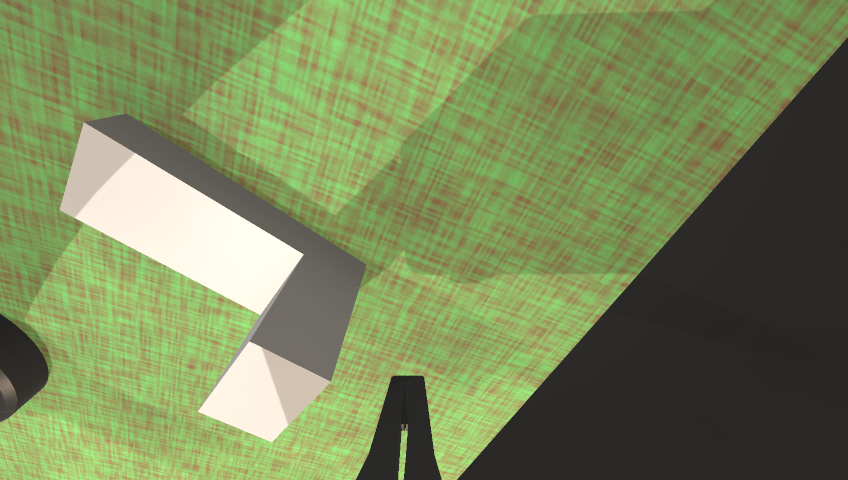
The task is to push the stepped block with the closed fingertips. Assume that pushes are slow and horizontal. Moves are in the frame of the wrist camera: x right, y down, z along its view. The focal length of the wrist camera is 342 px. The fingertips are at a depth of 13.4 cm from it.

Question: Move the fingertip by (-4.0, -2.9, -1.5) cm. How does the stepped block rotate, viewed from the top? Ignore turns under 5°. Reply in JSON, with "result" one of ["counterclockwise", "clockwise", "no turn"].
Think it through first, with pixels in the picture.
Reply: The push goes from (408, 378) to (289, 311).
In the picture, it goes mostly left.
The center of mass is at (250, 276). Projected to the push's height, it's at (224, 309).
The push's line passes above the center of mass.
Pushing left, above the center of mass, turns it counterclockwise.
Answer: {"result": "counterclockwise"}
